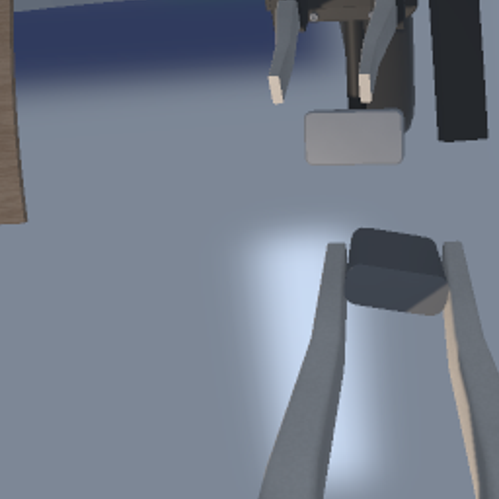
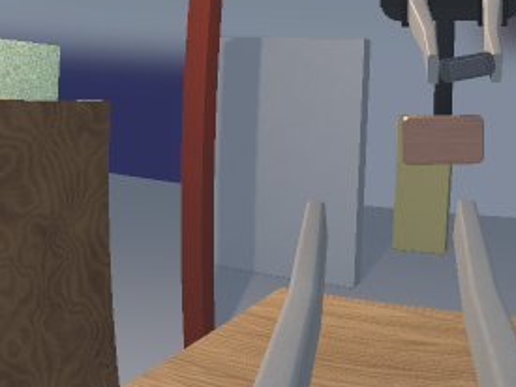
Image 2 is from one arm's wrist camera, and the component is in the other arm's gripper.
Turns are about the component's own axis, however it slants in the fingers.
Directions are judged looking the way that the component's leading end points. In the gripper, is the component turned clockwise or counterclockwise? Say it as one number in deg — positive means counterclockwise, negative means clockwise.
-10
